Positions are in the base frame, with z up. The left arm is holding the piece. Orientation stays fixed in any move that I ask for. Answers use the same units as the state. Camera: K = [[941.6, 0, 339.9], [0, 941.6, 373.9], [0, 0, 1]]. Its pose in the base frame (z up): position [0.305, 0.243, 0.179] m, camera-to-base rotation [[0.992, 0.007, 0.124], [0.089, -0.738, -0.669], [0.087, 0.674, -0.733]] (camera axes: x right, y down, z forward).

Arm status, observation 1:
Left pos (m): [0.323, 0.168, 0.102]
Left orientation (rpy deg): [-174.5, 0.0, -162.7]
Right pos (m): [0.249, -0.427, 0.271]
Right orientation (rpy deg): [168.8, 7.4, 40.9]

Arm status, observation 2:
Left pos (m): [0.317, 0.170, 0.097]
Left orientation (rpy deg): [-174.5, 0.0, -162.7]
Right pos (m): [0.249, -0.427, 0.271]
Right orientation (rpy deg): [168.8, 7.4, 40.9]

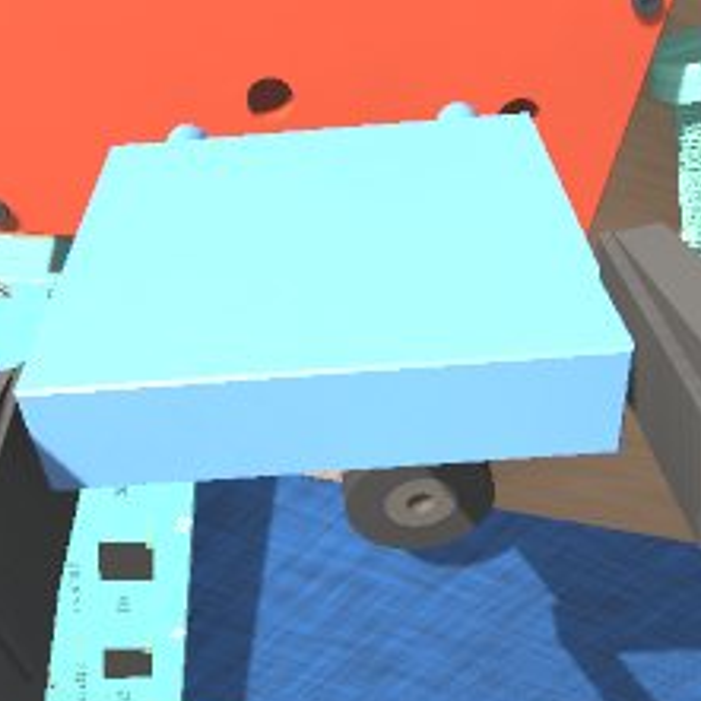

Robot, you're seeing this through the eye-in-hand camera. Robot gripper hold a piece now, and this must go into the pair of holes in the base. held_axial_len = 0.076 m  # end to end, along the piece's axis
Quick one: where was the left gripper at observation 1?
[0.323, 0.168, 0.102]
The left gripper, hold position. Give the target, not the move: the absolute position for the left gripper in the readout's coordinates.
[0.317, 0.170, 0.097]
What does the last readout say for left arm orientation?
[-174.5, 0.0, -162.7]
